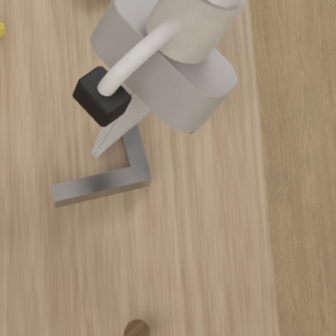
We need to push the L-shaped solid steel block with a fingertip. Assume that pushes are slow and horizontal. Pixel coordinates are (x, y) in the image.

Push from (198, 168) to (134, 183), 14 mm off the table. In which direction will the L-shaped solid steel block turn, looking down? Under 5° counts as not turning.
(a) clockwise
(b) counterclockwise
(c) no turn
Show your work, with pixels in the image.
In the image, it goes mostly left.
The center of mass is at (112, 165).
The push's line passes below the center of mass.
Pushing left, below the center of mass, turns it clockwise.
Answer: a
